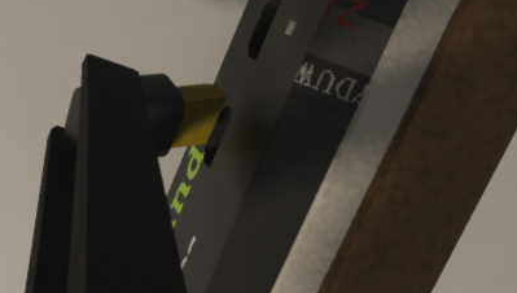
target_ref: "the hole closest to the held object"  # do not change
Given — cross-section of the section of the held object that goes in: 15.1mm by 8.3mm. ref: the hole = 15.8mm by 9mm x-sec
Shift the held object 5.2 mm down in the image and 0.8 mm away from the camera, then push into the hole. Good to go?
Not yet. Swing the held object's back end 21° up in the image and 20° away from the camera, pivoting on its leading end. Roll it 22° counterclockwise, as seen from its back end. Then make that move, and slide it straight in.
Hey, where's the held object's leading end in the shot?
(208, 110)
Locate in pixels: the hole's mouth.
(216, 134)
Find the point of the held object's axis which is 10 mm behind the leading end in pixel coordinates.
(175, 113)
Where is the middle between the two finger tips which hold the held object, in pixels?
(91, 101)
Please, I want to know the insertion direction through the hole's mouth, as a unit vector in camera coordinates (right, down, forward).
[0.93, 0.32, 0.17]
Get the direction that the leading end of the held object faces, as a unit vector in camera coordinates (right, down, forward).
[0.89, -0.09, 0.45]
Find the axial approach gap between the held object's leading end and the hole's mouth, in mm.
4.6
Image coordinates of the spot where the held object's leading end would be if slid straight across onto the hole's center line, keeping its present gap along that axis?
(200, 129)
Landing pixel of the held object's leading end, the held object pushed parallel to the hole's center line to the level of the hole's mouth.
(224, 115)
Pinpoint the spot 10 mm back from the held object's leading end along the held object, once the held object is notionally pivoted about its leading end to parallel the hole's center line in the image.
(172, 97)
